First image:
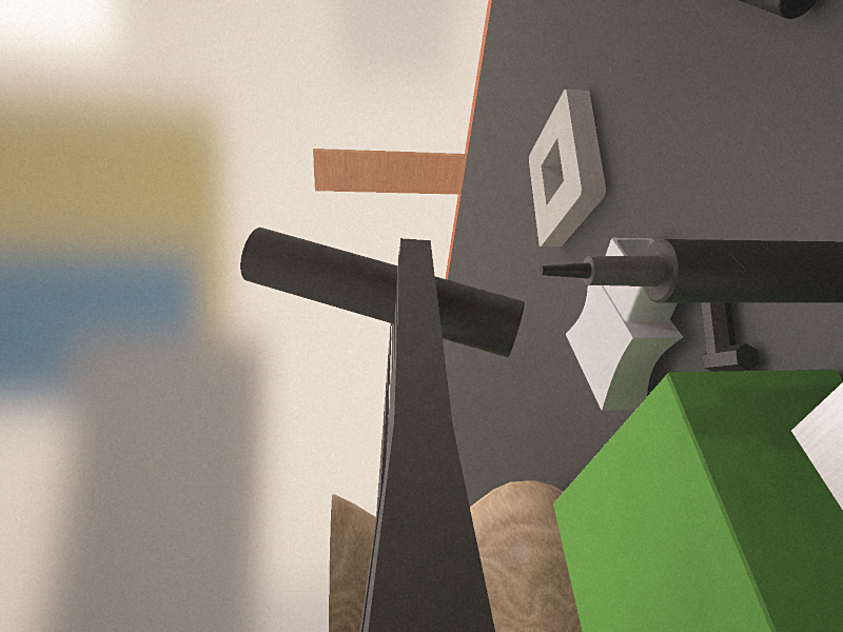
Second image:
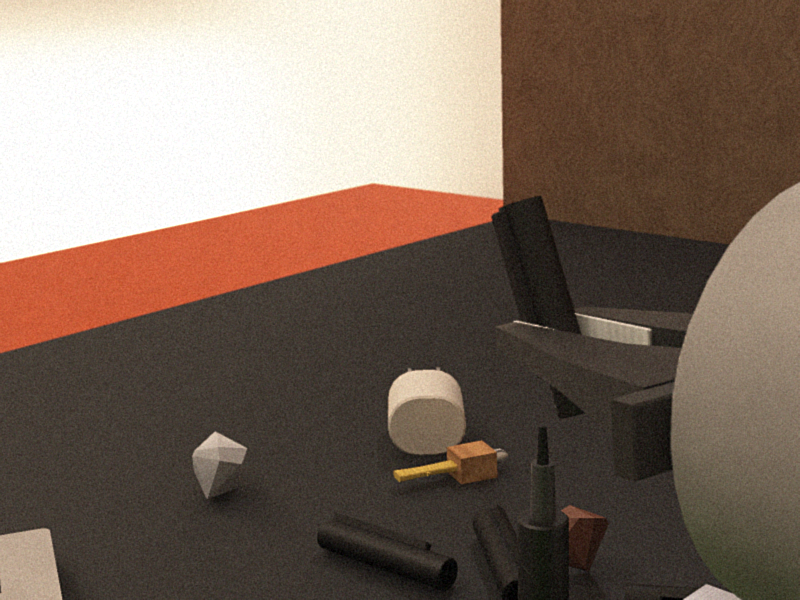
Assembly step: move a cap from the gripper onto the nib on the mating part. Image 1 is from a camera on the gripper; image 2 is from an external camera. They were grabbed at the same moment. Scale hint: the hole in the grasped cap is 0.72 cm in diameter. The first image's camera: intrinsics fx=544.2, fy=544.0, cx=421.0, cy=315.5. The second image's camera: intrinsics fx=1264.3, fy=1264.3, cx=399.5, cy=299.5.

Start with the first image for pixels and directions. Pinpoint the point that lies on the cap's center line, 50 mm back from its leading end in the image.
(267, 258)

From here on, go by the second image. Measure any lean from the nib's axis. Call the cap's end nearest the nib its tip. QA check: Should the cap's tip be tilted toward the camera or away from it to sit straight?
The tip should be tilted 15° away from the camera.

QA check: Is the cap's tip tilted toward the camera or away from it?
The tip is tilted 15° toward the camera.

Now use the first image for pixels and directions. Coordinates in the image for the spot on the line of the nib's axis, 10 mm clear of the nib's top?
(492, 270)

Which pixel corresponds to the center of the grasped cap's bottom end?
(516, 329)

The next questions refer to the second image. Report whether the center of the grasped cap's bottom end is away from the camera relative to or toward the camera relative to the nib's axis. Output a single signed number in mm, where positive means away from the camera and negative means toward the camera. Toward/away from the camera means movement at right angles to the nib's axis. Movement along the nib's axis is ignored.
-10

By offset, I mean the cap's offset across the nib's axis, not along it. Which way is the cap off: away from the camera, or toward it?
toward

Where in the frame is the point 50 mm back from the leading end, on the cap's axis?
(523, 213)

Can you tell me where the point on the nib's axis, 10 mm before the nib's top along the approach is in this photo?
(542, 388)

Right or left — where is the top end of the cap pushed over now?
It is pushed over to the left.

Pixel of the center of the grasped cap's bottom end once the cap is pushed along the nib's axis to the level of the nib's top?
(580, 442)

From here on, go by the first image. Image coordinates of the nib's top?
(541, 270)

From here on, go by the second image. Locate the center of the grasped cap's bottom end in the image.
(580, 412)

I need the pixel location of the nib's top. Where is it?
(542, 426)

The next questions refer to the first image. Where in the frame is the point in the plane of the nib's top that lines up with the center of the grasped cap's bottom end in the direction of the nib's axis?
(555, 329)

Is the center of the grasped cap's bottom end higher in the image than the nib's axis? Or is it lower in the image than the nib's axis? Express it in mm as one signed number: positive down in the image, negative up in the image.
11

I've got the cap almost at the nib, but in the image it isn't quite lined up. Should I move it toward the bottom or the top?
top
